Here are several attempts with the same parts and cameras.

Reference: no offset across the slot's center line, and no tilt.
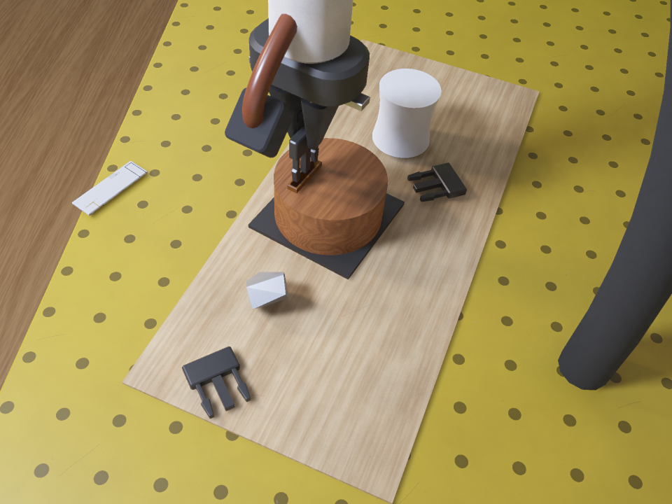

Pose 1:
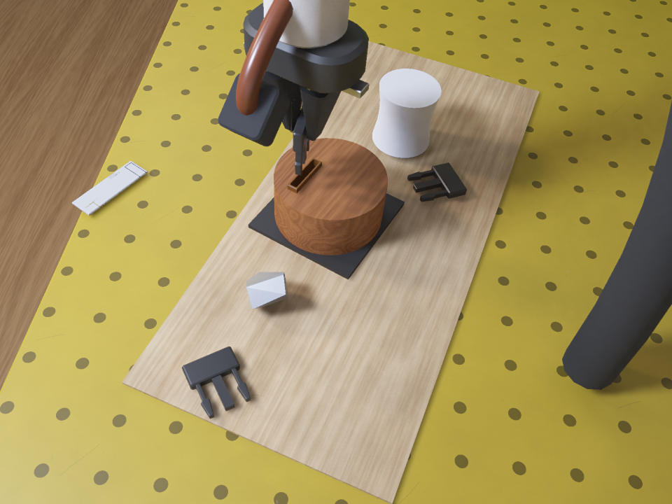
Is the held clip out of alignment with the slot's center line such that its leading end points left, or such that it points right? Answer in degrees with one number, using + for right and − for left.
0

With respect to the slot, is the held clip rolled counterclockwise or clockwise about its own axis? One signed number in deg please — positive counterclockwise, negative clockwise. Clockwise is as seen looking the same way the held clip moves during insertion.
21

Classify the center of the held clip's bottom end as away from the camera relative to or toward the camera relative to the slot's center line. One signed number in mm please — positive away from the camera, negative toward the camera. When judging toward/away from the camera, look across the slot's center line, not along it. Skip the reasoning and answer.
-5.9
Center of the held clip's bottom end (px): (302, 161)
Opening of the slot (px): (305, 172)
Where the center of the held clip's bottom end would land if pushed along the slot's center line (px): (301, 177)
